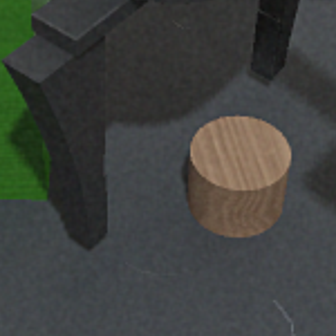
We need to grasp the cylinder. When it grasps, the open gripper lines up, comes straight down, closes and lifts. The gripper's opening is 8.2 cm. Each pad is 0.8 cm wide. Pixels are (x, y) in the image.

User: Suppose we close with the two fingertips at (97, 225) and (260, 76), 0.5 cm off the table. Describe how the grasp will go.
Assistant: The fingers miss it, and close on air.
